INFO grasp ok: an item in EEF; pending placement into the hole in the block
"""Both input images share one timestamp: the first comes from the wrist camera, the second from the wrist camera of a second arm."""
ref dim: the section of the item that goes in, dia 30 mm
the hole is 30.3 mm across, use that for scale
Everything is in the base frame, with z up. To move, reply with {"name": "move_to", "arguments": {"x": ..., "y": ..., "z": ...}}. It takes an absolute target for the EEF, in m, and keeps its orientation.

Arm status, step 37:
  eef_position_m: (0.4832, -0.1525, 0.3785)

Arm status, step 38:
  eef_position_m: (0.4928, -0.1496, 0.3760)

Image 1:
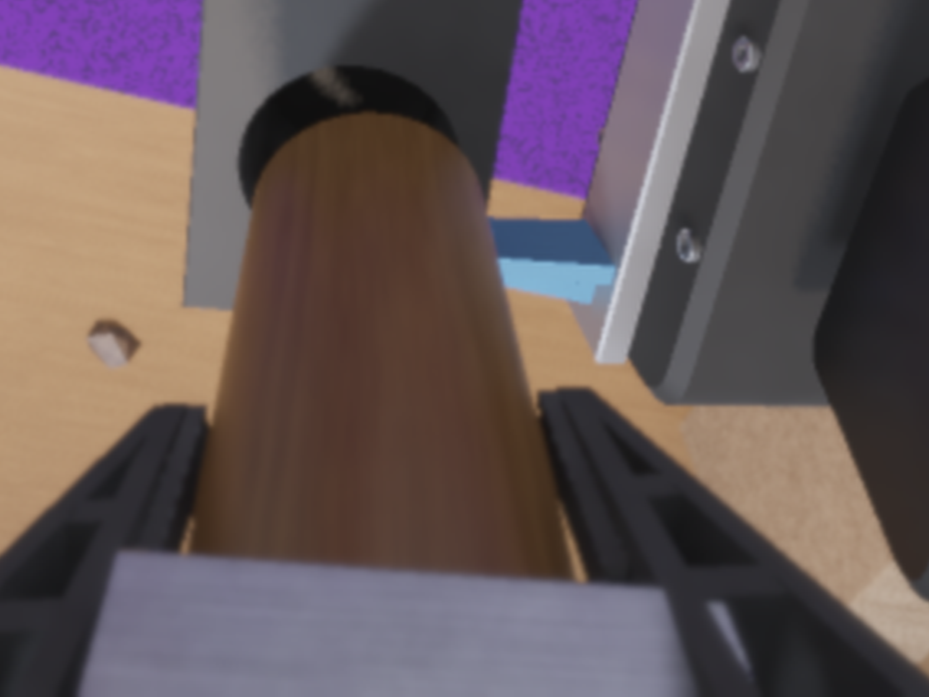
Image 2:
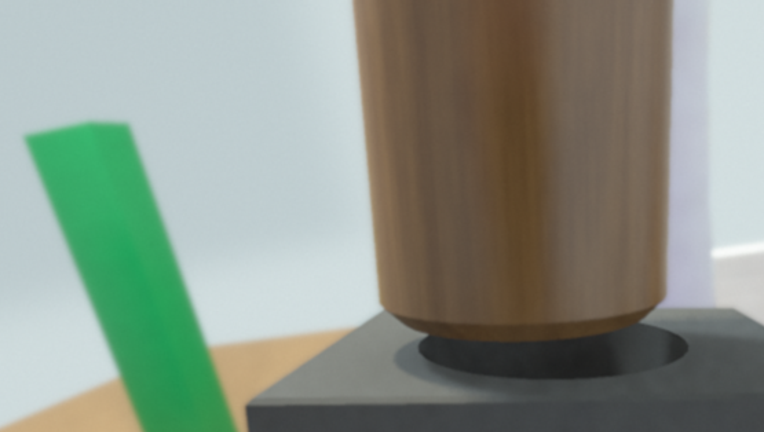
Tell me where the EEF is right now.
(0.4928, -0.1496, 0.3760)
